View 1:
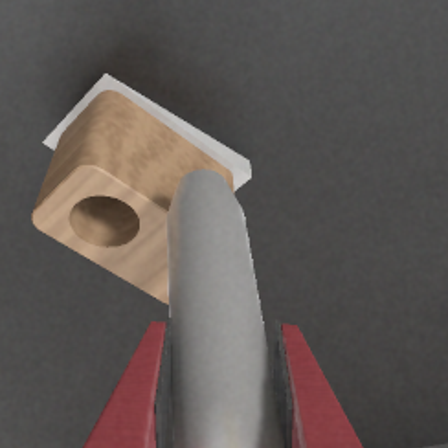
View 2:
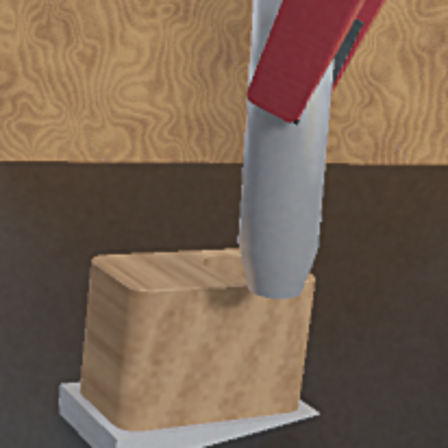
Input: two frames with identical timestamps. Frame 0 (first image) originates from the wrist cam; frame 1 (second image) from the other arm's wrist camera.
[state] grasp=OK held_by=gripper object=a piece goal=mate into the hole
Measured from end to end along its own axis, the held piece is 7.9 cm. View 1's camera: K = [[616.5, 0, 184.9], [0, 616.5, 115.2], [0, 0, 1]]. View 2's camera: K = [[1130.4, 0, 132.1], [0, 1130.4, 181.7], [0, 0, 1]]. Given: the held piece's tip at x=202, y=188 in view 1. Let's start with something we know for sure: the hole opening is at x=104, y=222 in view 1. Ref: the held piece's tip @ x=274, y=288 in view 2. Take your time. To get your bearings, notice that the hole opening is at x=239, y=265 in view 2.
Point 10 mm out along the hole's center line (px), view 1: x=98, y=247
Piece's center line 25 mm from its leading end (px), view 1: x=209, y=259
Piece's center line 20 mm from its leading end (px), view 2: x=280, y=215
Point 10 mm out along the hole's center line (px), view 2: x=243, y=232
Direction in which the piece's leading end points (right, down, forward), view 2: [-0.03, 0.96, 0.29]
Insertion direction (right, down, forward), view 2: [-0.09, 0.97, 0.21]
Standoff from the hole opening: 4.4 mm
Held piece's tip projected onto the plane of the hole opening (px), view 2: x=272, y=304
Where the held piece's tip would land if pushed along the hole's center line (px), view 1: x=202, y=178

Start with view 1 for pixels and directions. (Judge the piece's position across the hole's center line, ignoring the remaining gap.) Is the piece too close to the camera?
Yes.

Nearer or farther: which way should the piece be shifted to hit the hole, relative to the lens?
Farther

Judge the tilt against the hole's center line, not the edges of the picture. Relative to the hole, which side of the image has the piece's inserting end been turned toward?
Left

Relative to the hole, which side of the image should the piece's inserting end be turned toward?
Right

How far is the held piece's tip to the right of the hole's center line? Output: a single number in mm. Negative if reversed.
26.2

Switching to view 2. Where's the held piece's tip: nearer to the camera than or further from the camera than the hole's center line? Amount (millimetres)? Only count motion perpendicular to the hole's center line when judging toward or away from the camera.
32.7 mm nearer

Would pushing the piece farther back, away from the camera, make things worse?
No
